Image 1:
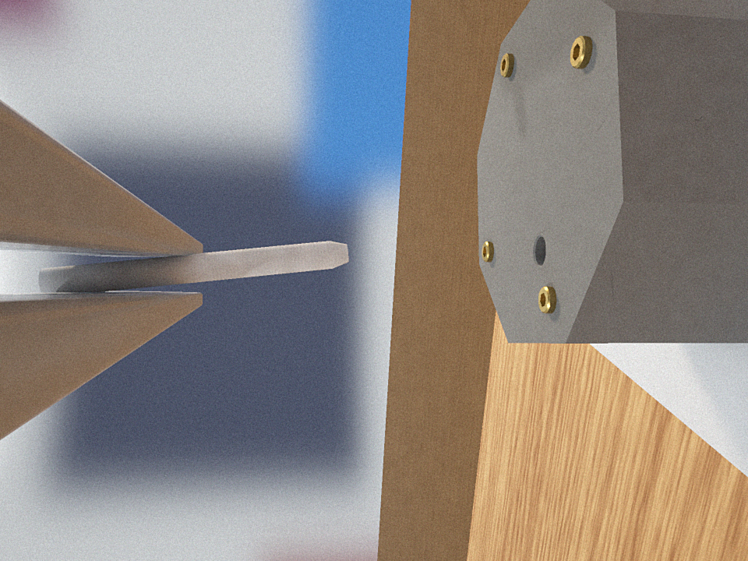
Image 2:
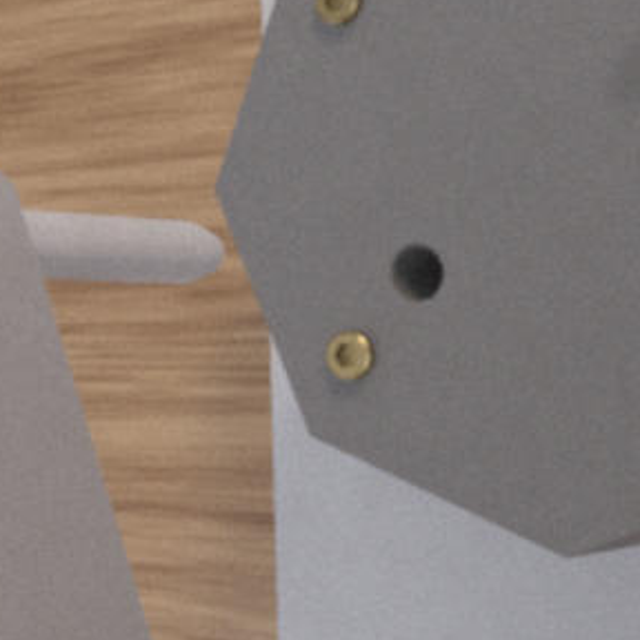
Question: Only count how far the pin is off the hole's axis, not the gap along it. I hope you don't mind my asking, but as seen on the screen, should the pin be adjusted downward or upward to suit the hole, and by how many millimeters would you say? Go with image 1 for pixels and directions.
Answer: Upward, 0.8 mm
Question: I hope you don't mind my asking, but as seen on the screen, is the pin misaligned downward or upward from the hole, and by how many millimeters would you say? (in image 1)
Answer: Downward, 0.8 mm
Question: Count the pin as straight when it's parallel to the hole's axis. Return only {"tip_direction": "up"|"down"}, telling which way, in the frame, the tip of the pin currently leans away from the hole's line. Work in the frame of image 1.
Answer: {"tip_direction": "up"}
